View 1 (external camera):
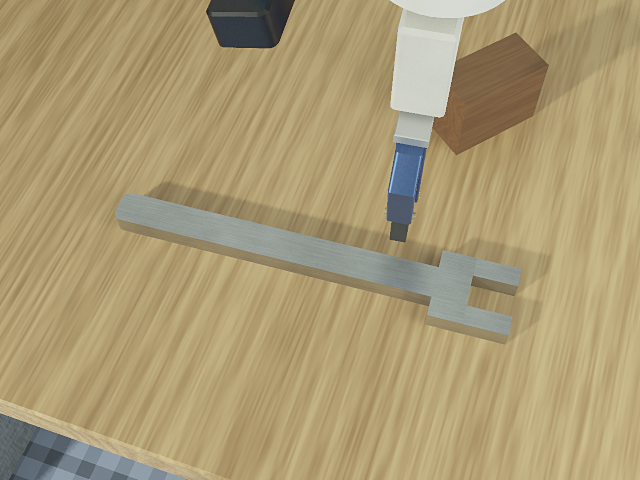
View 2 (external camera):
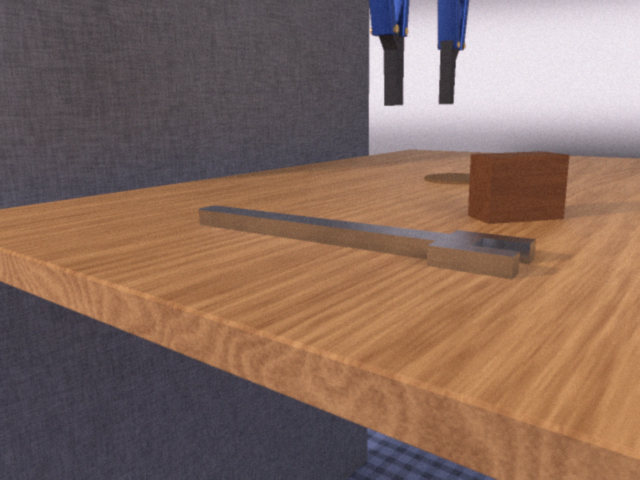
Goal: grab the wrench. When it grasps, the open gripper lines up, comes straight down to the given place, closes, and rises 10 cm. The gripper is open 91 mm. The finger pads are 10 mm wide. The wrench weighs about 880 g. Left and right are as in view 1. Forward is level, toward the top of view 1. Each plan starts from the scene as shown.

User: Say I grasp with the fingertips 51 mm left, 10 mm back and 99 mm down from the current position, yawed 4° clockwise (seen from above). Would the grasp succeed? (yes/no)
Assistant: yes

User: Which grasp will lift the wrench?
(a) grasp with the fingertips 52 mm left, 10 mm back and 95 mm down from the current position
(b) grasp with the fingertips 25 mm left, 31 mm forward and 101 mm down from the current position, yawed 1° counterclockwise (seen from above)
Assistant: (a)

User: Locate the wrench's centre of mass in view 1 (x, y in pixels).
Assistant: [328, 260]
